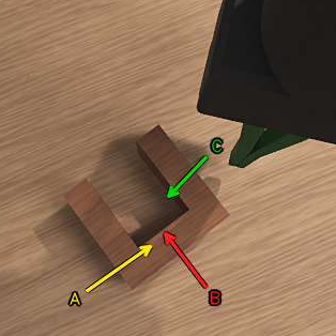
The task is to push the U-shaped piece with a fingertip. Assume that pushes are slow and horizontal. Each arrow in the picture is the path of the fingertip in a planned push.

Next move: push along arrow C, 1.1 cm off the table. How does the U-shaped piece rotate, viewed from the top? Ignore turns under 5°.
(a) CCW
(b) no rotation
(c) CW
b
